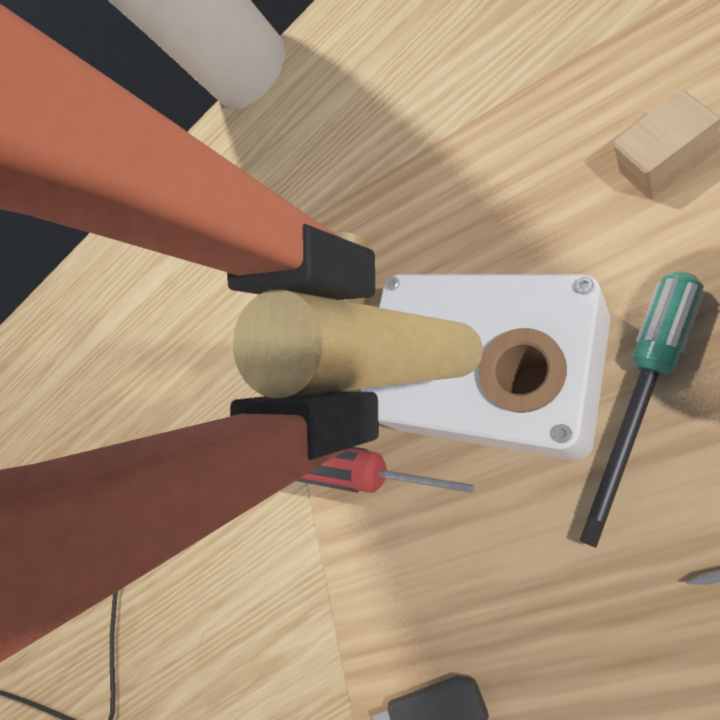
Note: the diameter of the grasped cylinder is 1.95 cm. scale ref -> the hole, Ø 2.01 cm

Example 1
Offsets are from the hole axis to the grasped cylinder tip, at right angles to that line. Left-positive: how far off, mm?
14 mm

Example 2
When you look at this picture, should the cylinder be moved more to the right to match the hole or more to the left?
right

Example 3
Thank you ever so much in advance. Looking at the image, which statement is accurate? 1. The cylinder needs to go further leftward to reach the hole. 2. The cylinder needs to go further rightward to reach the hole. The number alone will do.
2

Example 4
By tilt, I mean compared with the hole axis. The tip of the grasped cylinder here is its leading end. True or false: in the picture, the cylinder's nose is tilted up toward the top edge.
True

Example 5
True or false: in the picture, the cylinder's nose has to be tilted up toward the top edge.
False

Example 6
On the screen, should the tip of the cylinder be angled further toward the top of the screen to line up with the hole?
No
